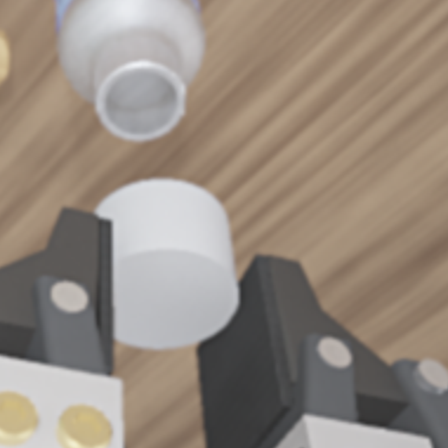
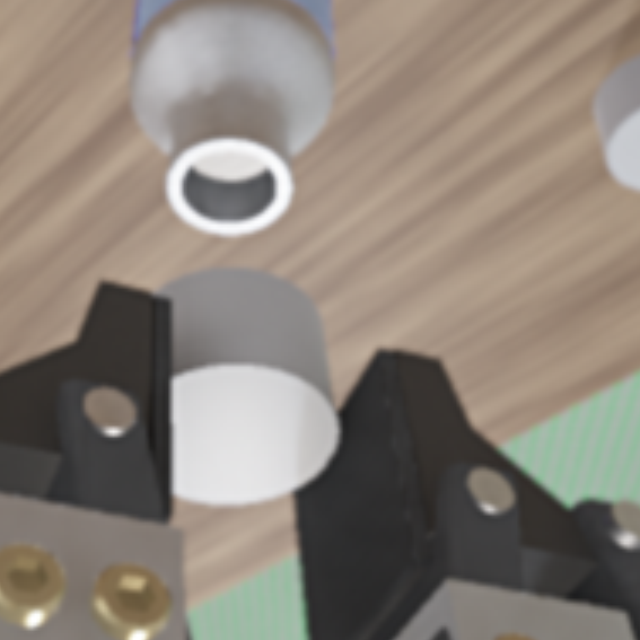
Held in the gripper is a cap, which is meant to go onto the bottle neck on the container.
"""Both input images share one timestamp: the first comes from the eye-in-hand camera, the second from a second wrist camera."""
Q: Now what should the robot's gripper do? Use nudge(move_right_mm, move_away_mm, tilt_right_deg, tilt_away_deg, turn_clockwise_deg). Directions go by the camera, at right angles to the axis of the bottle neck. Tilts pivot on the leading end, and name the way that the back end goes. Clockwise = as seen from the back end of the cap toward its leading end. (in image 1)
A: nudge(0.7, -4.9, 4, -3, 0)
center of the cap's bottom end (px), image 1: [158, 231]
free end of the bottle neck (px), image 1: [141, 103]
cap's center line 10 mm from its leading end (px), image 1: [161, 277]
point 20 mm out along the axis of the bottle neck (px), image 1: [152, 167]
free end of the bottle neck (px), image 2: [229, 188]
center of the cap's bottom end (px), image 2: [225, 338]
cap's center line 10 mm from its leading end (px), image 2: [229, 403]
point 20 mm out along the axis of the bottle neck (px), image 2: [226, 299]
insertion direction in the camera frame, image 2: [0.05, -0.76, 0.64]
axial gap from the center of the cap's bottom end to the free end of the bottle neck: 31 mm
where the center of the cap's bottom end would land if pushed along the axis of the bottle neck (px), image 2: [230, 160]
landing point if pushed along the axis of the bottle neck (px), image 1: [141, 126]
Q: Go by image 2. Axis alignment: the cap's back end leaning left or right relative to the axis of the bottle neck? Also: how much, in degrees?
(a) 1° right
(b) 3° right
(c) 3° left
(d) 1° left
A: b
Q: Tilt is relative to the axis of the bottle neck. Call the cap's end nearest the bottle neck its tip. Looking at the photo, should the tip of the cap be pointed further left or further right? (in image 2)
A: It should be pointed further right.
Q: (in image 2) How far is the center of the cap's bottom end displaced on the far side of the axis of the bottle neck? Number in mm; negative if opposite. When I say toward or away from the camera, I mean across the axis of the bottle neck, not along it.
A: -5
